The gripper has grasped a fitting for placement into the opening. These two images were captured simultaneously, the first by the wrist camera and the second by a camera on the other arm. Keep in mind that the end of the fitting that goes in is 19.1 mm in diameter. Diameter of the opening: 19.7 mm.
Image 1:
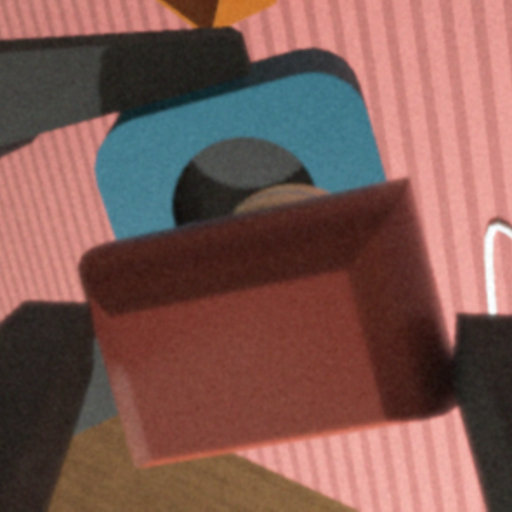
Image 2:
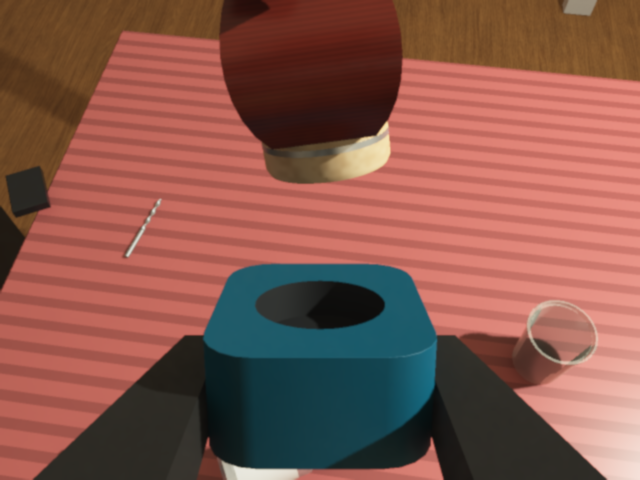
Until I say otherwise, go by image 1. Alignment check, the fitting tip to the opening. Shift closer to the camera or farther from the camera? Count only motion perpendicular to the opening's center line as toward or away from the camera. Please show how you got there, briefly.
Image 1: tip at (298, 263), opening at (245, 207)
Image 2: tip at (328, 163), opening at (320, 302)
Let g be the gap along the axis, d the offset away from image 1's camera, and s the offset to the right in image 1
s ≈ 6.9 mm
In image 1 it looks 5.7 mm out along the axis: 0.35 g + 0.93 d - 0.07 s = 5.7
In image 2 it looks 21.2 mm out along the axis: 0.93 g - 0.12 d + 0.35 s = 21.2
Solving: g = 20.1 mm, d = -0.9 mm
Final answer: Farther
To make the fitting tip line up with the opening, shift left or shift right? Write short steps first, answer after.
Tip at (298, 263), opening at (245, 207)
Gap along the axis ≈ 20.1 mm
Pushed straight in, it lands at (296, 203)
Its miss has a component of 51.5 px right
Scale that way ≈ 7.49 px/mm
Offset = 51.5 / 7.49 = 6.9 mm
Final answer: Left
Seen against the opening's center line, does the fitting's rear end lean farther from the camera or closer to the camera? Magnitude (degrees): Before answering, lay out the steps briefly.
Tip at (298, 263)
20 mm back along its center line: (266, 328)
If it were straight, that would be at (300, 347)
The difference has a component of 15.6 px closer to the camera
At about 9.48 px/mm, that's 15.6 / 9.48 = 1.6 mm
Its rear end leans asin(1.6 / 20) = 5° that way, so its tip points farther from the camera
Final answer: 5 degrees closer
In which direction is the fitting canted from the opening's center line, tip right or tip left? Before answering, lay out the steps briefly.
Tip at (298, 263)
20 mm back along its center line: (266, 328)
If it were straight, that would be at (300, 347)
The difference has a component of 35.4 px left
At about 10.39 px/mm, that's 35.4 / 10.39 = 3.4 mm
Its rear end leans asin(3.4 / 20) = 10° that way, so its tip points right
Final answer: Right
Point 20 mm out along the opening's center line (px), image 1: (238, 268)
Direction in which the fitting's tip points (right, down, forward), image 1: [0.18, -0.15, 0.97]
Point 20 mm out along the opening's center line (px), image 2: (320, 171)
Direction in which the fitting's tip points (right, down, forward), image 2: [0.13, 0.91, 0.40]
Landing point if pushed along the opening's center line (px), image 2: (327, 286)
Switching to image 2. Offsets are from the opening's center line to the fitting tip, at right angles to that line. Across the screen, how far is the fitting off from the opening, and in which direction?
1.2 mm to the right
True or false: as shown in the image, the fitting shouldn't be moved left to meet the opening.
False
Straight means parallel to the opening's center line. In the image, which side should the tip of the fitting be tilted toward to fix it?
Left
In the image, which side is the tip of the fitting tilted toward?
Right
